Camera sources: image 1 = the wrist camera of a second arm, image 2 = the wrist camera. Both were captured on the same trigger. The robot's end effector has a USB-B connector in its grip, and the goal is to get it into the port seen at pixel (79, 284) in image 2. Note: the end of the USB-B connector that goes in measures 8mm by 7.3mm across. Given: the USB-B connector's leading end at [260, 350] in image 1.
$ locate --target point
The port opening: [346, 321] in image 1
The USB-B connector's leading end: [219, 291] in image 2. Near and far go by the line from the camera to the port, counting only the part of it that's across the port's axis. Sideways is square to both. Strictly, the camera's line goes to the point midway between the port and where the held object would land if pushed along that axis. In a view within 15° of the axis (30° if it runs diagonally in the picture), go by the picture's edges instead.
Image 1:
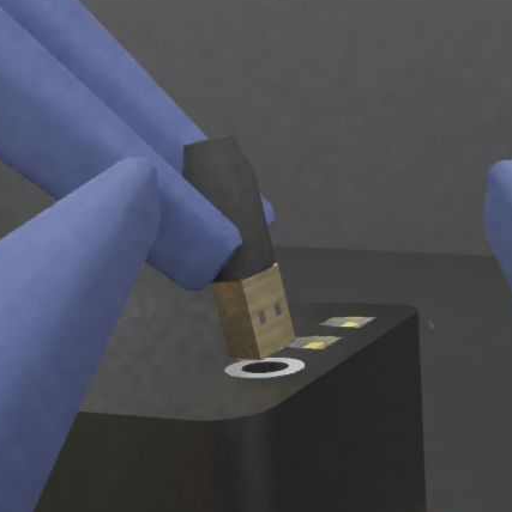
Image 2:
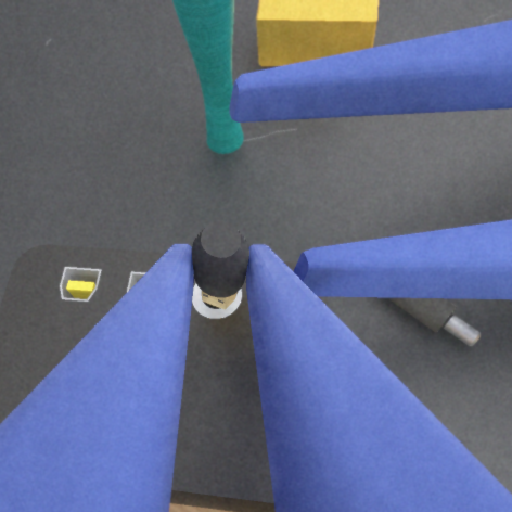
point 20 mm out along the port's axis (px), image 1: [341, 211]
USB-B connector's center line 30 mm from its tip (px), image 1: [210, 149]
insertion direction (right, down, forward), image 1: [0.05, 0.99, 0.10]
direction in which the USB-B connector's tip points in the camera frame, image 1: [0.22, 0.96, 0.18]
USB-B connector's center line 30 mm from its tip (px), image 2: [220, 242]
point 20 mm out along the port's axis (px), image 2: [47, 242]
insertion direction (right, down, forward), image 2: [0.10, 0.42, 0.90]
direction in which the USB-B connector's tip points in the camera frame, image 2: [-0.02, 0.28, 0.96]
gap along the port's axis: 2.7 mm
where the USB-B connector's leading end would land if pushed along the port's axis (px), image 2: [220, 296]
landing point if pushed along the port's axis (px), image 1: [261, 369]
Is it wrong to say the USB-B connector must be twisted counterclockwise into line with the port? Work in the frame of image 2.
No
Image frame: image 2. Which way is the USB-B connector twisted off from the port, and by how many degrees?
Clockwise, 15°
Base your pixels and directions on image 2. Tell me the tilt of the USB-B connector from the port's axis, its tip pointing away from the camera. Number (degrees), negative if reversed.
10
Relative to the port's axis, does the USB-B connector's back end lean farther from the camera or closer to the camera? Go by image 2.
closer
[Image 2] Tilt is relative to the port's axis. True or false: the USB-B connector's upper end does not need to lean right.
true
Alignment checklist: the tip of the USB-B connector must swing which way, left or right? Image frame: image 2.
right
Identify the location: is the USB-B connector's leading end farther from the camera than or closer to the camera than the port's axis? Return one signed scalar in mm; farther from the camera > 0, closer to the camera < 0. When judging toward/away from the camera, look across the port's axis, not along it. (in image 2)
-20.0
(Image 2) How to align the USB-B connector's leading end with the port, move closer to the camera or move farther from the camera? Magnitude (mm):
farther, 20.0 mm
